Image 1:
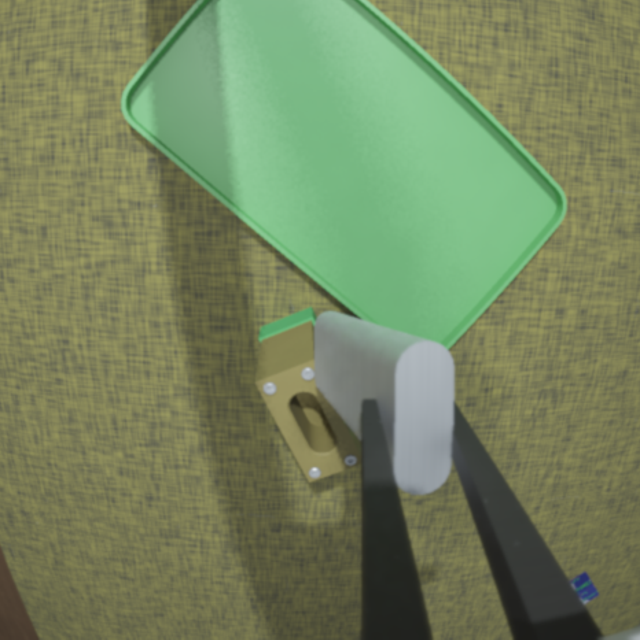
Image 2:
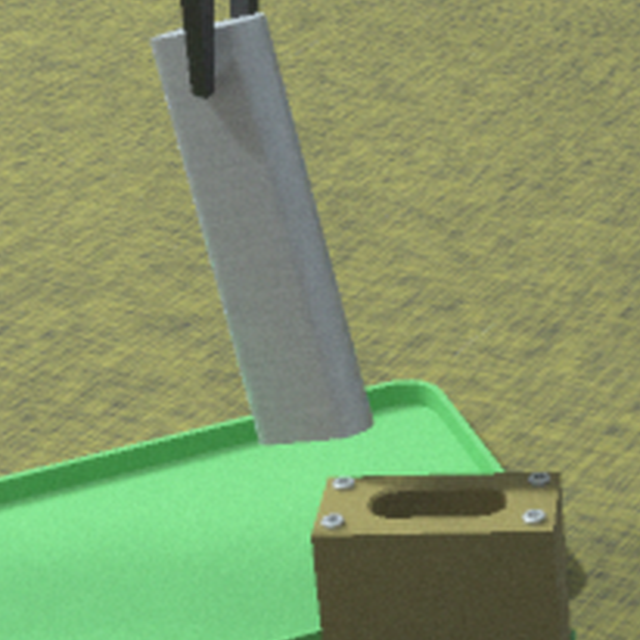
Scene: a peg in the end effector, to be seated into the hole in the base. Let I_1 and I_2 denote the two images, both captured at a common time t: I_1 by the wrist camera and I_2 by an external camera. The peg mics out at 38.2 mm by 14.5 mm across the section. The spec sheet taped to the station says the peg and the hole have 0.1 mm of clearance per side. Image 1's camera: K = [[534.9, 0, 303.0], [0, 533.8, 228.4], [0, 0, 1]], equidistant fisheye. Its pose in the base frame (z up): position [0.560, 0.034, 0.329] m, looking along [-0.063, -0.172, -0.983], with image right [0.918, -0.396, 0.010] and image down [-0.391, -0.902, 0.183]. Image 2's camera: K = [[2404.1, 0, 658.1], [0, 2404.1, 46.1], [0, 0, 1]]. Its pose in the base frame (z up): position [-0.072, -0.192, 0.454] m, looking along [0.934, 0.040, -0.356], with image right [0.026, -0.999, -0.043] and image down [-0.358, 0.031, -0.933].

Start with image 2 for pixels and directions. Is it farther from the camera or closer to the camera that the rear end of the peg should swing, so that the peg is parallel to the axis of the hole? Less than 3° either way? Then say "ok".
closer

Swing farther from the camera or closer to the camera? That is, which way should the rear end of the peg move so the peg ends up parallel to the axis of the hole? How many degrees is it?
closer, 15°

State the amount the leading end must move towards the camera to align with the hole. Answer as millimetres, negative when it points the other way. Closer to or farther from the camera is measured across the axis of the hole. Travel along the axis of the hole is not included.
30

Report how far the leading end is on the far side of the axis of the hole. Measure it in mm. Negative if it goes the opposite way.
30

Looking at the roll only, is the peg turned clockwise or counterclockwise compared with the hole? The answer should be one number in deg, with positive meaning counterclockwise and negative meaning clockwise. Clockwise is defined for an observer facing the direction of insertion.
-24

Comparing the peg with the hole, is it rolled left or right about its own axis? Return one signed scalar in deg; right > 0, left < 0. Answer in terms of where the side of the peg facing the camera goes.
-24
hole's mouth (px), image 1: x=313, y=424
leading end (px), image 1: x=330, y=352
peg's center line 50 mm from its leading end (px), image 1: x=355, y=371
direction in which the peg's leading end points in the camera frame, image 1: [-0.13, 0.09, 0.99]
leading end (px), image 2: x=316, y=433
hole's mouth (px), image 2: x=439, y=501
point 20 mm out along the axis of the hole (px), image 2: x=433, y=438
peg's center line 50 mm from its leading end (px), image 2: x=272, y=268
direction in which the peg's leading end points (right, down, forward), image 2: [0.24, 0.96, 0.13]
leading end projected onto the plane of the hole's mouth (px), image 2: x=319, y=460
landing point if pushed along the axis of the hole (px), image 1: x=329, y=345

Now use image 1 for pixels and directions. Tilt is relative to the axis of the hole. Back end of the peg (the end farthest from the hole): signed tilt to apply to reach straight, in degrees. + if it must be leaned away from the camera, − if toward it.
15°

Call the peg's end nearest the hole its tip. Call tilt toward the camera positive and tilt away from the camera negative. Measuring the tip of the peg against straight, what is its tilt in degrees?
-15°
